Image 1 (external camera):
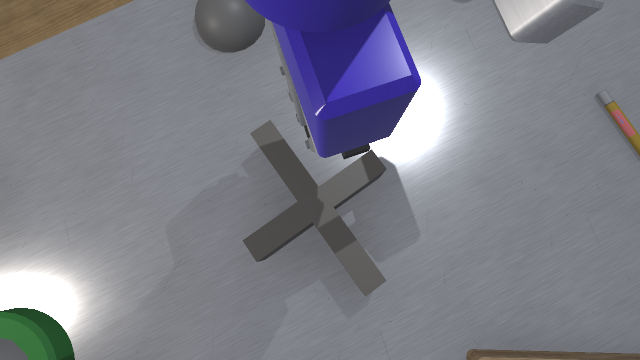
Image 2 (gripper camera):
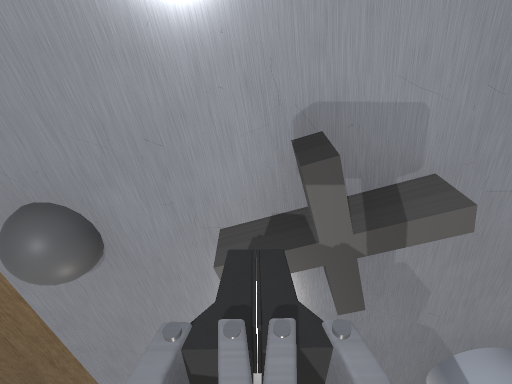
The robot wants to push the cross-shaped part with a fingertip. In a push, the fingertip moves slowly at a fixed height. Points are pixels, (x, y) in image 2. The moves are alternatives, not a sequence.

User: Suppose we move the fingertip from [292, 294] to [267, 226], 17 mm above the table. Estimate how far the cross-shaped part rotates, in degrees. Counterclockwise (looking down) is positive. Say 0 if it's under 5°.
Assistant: -28

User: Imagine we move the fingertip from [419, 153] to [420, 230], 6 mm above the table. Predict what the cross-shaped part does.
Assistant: It slides, and turns clockwise by about 40° (seen from above).

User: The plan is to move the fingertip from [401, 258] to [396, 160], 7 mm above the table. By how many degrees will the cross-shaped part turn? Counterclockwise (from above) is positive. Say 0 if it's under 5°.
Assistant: 41
